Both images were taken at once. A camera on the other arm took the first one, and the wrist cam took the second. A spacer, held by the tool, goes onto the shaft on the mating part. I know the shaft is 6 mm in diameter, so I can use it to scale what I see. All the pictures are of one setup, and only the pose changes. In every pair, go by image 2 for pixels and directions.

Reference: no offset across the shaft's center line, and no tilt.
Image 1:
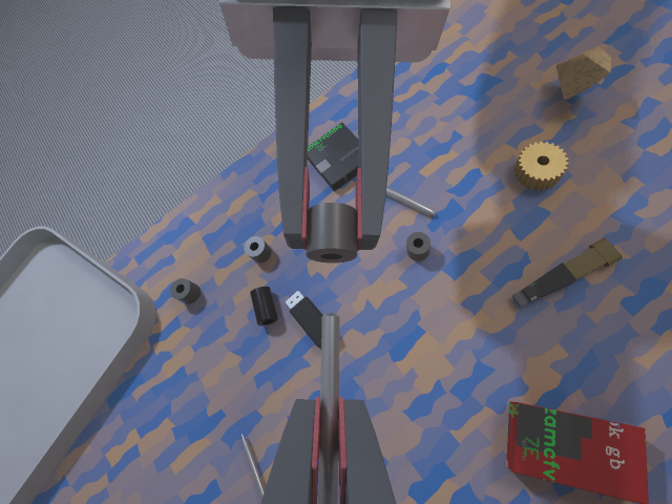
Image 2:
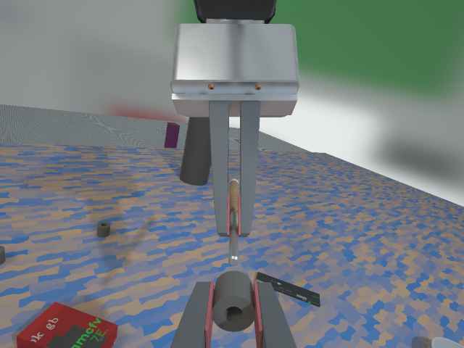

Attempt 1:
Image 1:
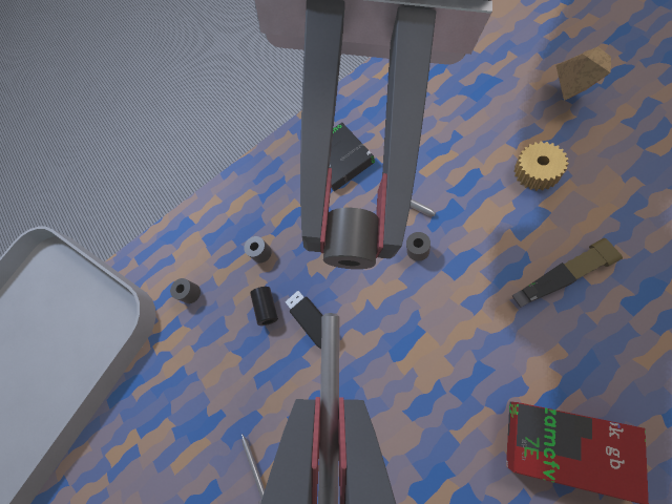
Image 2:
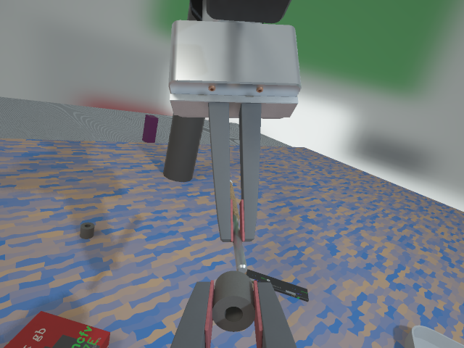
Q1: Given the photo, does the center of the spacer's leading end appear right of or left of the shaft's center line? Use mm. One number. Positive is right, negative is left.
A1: -5.5

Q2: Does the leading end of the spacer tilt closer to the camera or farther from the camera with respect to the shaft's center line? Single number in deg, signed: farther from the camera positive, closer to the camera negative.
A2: 2

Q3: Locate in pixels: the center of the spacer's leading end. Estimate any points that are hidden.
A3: (233, 286)

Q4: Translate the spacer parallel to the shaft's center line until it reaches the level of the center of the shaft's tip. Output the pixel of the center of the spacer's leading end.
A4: (231, 264)

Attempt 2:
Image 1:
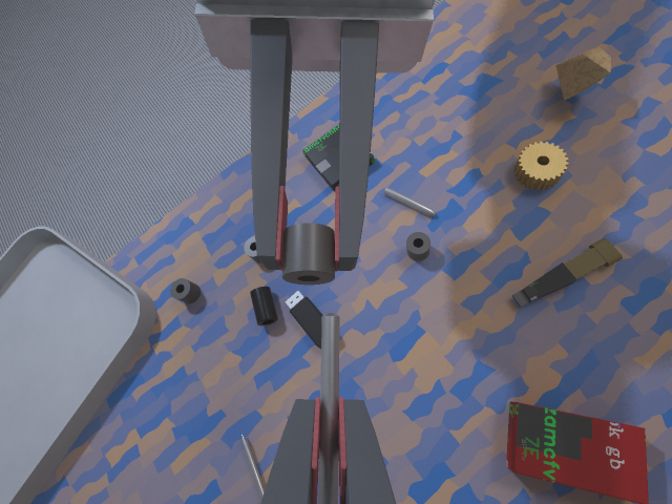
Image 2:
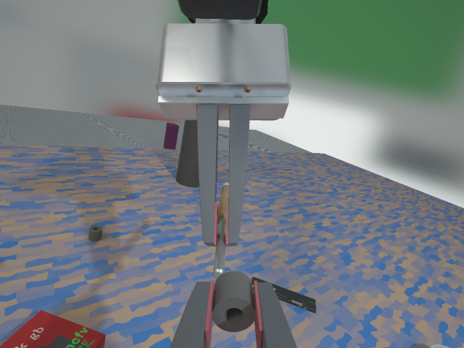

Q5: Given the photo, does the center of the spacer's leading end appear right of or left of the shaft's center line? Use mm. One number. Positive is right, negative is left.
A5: 7.7

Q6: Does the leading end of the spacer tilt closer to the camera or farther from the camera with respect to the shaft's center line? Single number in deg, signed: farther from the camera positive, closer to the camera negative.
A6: -2

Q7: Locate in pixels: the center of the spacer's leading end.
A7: (233, 286)

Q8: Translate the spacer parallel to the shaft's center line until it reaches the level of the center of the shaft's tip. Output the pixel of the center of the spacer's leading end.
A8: (233, 271)

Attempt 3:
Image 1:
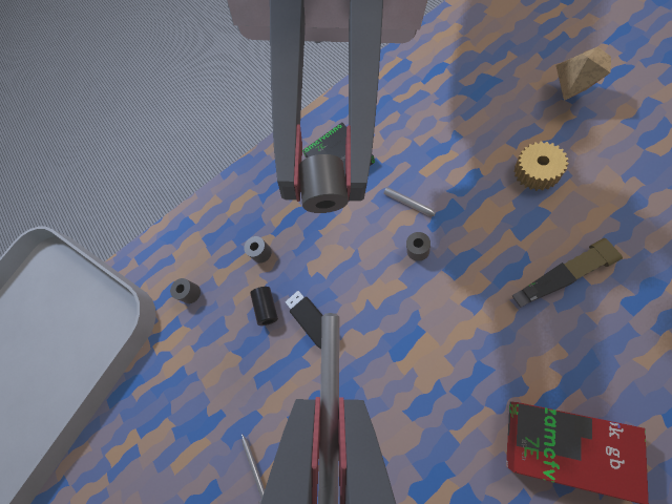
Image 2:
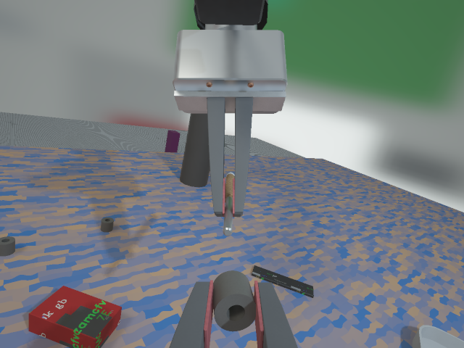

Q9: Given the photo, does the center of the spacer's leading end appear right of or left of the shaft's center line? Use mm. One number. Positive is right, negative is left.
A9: 2.9

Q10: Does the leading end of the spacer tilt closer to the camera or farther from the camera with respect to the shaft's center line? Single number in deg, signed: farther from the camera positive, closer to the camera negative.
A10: 1

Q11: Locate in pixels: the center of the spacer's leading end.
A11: (231, 287)

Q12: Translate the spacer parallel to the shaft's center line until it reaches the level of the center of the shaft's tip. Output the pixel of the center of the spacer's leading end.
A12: (231, 242)

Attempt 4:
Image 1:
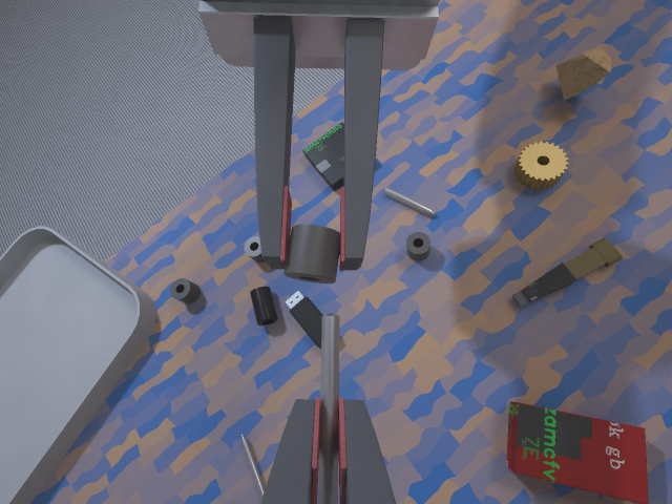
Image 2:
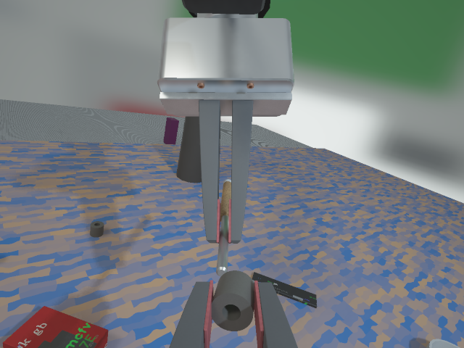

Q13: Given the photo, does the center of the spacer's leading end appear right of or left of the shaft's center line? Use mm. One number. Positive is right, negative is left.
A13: 7.6

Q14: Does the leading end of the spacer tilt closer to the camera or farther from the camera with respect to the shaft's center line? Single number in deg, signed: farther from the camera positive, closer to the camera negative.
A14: 4

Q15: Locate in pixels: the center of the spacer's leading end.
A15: (236, 287)

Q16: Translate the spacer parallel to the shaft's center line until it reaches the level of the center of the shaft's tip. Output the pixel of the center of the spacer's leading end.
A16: (236, 271)

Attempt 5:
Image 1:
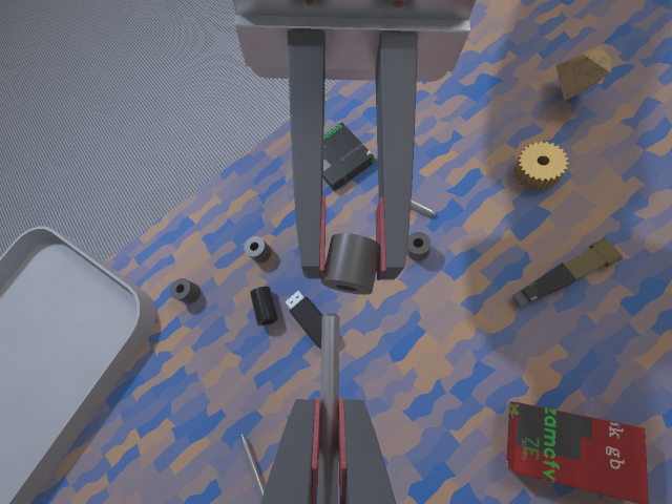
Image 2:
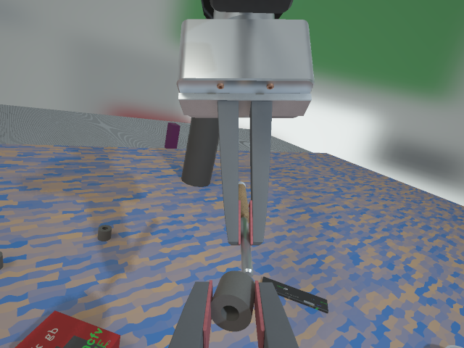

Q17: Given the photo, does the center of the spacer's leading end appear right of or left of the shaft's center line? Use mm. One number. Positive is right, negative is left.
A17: -5.3

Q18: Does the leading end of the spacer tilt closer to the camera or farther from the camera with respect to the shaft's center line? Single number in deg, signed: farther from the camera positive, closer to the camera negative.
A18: 1

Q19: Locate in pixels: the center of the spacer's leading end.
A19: (237, 287)

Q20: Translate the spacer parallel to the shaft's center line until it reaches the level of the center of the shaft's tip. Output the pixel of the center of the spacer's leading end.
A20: (237, 275)
